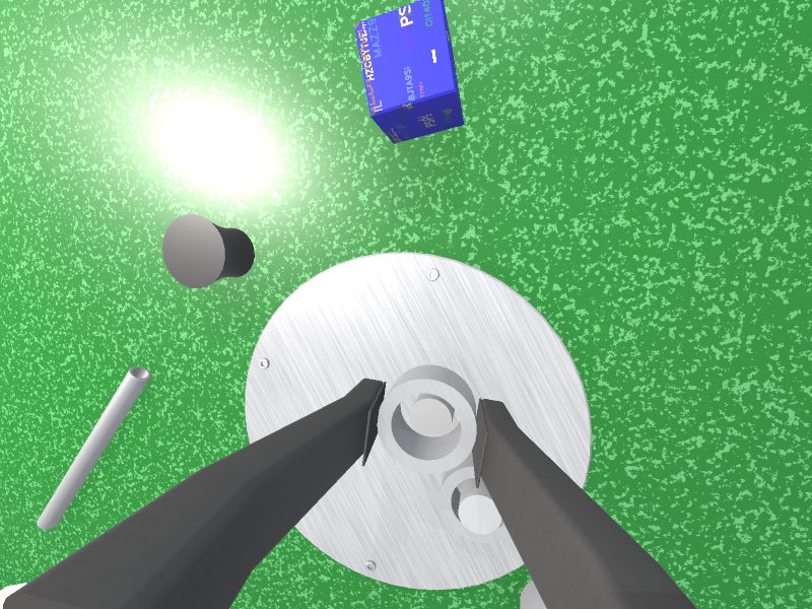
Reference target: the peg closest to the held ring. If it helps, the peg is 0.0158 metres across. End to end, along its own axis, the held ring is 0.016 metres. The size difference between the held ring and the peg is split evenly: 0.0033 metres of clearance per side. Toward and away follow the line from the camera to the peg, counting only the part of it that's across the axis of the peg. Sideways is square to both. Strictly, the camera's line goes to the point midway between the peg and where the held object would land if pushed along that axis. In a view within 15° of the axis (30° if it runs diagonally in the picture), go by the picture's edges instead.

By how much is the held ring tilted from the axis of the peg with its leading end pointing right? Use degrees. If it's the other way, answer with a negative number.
-2.9
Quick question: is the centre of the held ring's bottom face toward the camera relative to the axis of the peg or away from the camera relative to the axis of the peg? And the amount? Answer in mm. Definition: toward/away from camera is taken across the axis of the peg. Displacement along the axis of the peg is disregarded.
toward, 5.2 mm
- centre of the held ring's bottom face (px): (431, 407)
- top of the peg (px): (430, 418)
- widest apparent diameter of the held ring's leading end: 89 px
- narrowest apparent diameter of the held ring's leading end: 82 px
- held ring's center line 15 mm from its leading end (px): (426, 425)
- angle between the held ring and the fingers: 3.3 degrees
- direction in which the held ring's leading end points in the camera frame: [0.17, -0.15, 0.97]
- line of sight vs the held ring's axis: 23.0 degrees
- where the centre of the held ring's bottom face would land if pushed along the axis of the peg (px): (432, 405)
